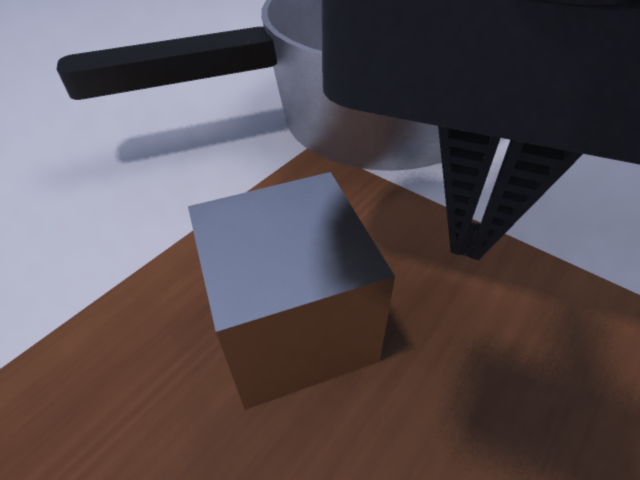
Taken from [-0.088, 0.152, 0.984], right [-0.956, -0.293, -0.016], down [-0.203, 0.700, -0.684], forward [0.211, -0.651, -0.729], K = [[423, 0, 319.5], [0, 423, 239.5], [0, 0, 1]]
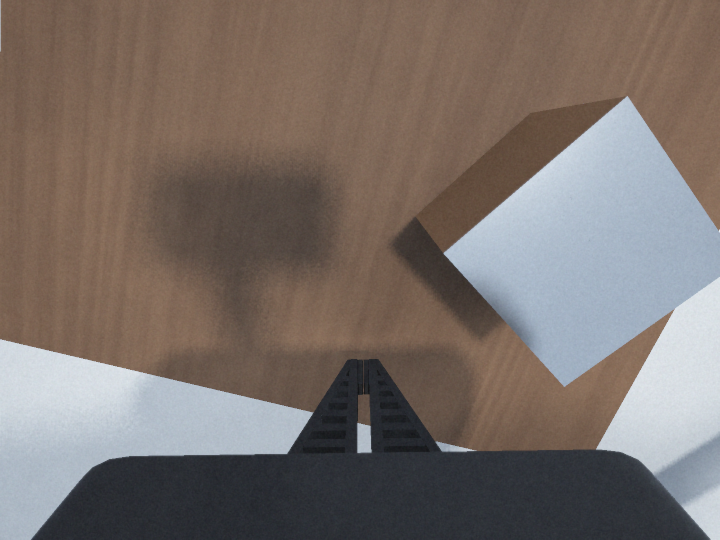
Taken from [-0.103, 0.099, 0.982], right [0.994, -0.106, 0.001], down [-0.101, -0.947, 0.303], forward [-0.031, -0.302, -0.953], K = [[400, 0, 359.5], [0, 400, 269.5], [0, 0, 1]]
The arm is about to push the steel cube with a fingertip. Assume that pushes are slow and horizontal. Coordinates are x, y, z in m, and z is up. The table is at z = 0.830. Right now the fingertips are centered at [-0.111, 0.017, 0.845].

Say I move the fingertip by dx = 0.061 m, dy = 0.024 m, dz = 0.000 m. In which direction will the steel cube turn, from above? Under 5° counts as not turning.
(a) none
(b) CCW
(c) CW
b
